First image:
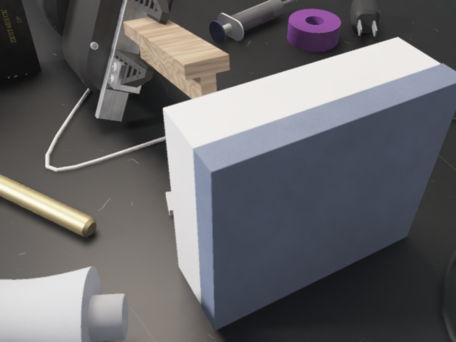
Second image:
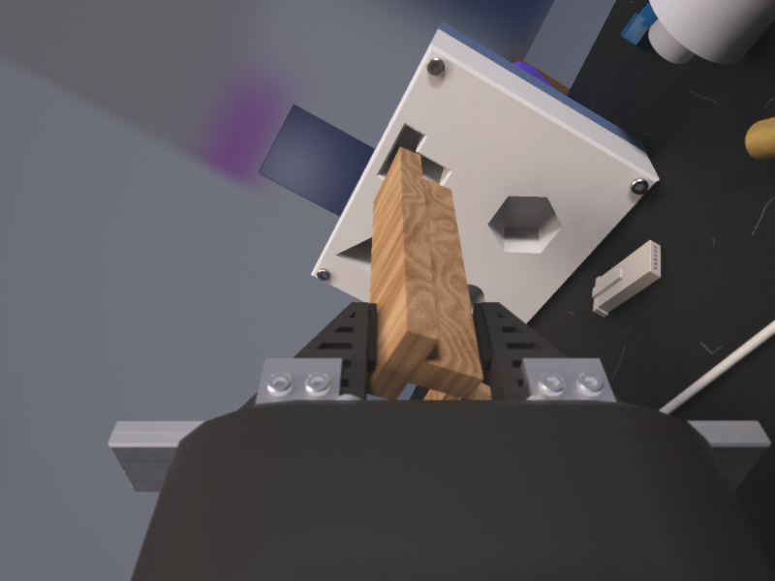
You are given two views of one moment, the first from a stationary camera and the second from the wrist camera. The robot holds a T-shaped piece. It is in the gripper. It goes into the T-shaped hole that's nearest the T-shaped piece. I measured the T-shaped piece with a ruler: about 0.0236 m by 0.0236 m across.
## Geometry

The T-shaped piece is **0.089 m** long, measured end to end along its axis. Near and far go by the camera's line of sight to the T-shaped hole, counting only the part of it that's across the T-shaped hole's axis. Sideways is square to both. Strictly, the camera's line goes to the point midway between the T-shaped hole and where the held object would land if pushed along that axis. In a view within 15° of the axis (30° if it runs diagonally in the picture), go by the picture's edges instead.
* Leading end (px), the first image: (208, 83)
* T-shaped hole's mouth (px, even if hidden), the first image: (254, 113)
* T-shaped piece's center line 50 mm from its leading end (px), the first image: (168, 54)
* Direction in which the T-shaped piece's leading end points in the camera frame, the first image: [0.47, 0.45, -0.76]
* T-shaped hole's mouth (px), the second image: (418, 166)
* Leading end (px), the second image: (416, 186)
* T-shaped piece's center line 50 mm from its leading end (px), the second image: (423, 274)
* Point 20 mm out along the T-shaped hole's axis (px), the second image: (411, 186)
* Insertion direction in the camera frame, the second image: [0.17, -0.57, 0.80]
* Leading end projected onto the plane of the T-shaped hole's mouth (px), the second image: (427, 153)
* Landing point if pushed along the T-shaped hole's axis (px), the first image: (241, 118)
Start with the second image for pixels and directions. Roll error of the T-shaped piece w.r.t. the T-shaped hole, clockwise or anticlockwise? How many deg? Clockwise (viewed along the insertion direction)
Anticlockwise, 3°
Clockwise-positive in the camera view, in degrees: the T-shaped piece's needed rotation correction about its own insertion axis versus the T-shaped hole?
3°
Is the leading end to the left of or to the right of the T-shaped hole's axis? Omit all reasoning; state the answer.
Right
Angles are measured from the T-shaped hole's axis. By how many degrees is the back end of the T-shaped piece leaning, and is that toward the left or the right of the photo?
11°, toward the right.
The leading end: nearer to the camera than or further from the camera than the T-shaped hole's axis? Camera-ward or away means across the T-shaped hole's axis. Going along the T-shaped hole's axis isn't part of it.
Nearer
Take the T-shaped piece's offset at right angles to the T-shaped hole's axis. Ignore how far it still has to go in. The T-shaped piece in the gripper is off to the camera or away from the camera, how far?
To the camera, 6.4 mm.
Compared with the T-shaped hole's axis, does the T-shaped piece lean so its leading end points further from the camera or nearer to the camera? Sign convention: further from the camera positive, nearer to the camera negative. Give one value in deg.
-2
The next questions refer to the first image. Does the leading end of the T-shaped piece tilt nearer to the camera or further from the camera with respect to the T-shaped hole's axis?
Nearer
